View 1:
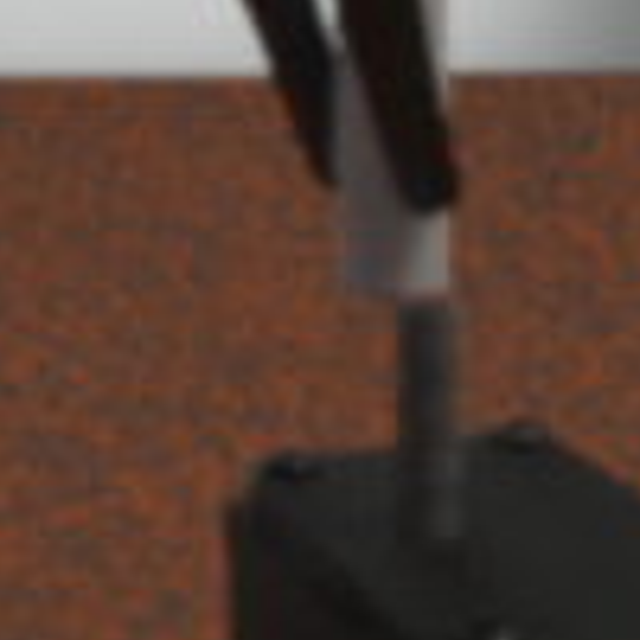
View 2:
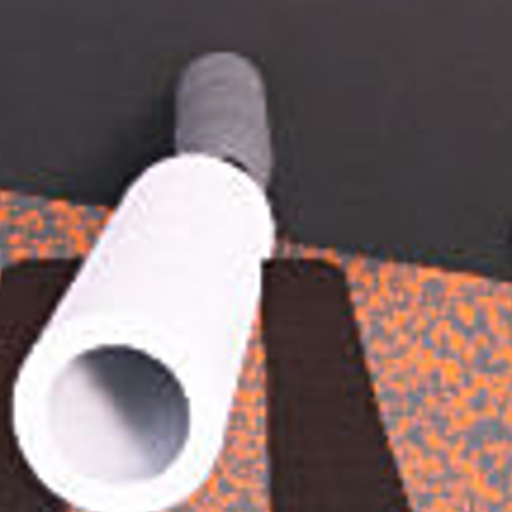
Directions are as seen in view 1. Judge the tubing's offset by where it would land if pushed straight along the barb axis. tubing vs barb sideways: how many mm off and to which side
4 mm, left
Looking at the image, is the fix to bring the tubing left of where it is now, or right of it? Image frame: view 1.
The fix is to bring it right.
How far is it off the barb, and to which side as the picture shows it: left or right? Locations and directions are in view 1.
4 mm to the left
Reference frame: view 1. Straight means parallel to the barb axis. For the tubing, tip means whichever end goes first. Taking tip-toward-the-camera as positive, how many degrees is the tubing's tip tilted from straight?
7 degrees
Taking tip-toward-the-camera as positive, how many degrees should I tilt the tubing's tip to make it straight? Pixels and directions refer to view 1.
-7 degrees
